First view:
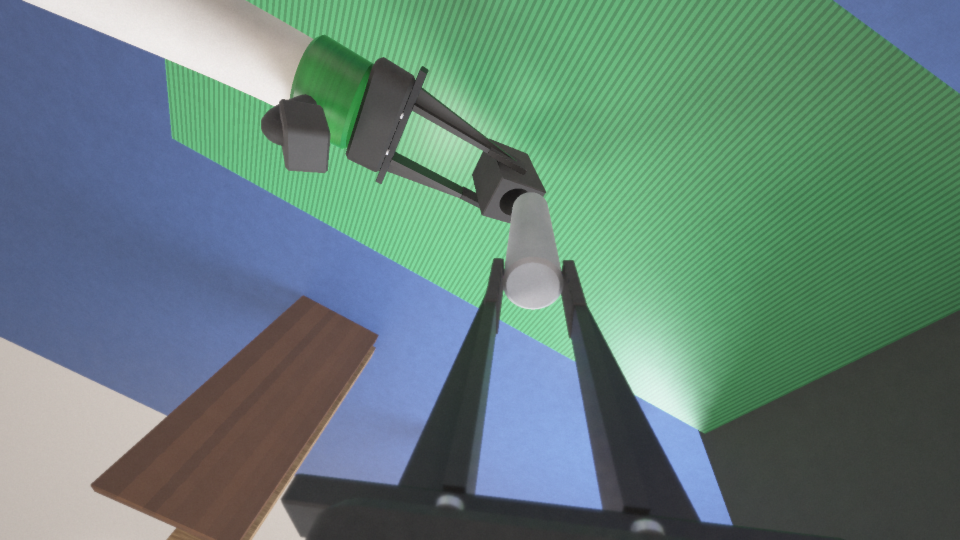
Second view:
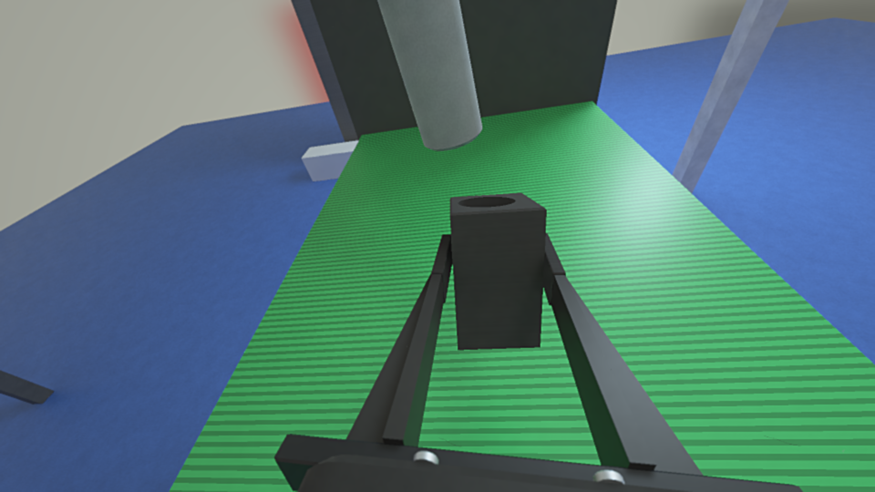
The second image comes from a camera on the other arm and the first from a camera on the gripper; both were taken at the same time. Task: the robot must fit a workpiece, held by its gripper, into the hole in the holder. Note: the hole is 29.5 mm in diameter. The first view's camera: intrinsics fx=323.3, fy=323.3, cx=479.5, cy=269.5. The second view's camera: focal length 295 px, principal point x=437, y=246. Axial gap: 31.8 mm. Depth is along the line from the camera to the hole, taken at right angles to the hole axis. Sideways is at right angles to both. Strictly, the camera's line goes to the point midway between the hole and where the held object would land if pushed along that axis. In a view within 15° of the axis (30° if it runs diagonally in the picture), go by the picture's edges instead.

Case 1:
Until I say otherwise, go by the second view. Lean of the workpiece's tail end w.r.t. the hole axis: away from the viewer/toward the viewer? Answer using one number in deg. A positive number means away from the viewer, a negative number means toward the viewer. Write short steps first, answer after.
If it were straight, the workpiece would be seen about 91° from end-on
It's seen about 69° from end-on
Its tail end leans 91 - 69 = 22° toward the viewer, so its tip points away from the viewer
Answer: -22
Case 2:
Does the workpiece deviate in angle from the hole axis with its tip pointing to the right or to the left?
Right
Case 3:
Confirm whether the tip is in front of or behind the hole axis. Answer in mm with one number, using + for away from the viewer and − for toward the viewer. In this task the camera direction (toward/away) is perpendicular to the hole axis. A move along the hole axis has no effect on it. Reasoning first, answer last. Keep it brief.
The second view: tip at x=453, y=138, hole at x=486, y=201
The first view: tip at x=530, y=209, hole at x=515, y=202
Let g be the gap along the axis, d the offset away from the second view's camera, and s the offset to the right in the second view
s ≈ -15.2 mm
In the second view it looks 30.5 mm out along the axis: 0.98 g + 0.18 d + 0.01 s = 30.5
In the first view it looks 9.2 mm across the axis (right is positive): 0.65 d - 0.76 s = 9.2
Solving: g = 31.9 mm, d = -3.6 mm
Answer: -3.6
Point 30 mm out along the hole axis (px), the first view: x=522, y=223
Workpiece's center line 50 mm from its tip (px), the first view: x=530, y=230
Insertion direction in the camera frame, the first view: [-0.14, -0.72, 0.68]
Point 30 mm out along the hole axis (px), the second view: x=485, y=140
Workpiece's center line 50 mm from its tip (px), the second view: x=421, y=10
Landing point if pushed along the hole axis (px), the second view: x=456, y=204
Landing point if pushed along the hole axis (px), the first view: x=521, y=187
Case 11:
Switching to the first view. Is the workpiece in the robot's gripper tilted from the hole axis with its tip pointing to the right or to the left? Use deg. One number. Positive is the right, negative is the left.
6
